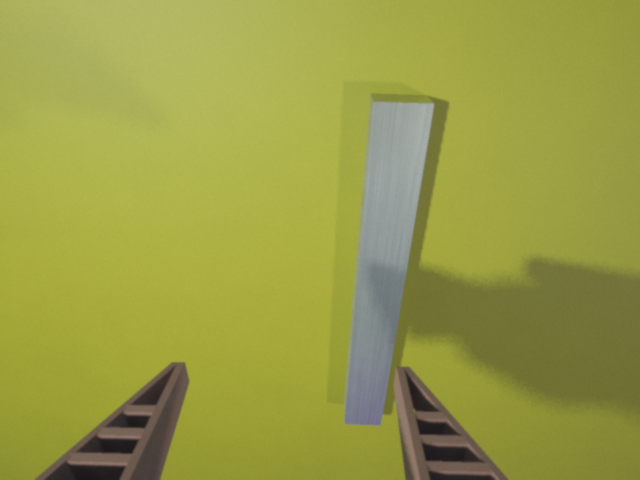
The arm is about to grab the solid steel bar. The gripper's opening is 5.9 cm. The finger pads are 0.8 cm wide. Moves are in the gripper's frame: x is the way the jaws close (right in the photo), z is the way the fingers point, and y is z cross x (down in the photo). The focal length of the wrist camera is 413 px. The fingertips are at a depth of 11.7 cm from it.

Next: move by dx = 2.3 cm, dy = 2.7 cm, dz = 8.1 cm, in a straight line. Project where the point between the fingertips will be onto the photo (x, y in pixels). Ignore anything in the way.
[354, 278]

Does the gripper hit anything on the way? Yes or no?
No

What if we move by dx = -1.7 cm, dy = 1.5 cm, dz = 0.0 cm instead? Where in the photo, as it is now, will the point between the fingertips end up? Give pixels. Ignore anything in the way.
[236, 406]

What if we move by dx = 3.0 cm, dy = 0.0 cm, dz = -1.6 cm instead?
[403, 428]

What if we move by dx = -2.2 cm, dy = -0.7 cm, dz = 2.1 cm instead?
[227, 305]

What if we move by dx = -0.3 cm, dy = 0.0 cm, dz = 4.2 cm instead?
[292, 283]

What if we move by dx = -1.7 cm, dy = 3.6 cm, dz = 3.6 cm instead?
[260, 362]

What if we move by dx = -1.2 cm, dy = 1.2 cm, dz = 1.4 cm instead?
[260, 363]

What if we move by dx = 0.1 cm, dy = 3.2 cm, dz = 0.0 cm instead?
[298, 440]
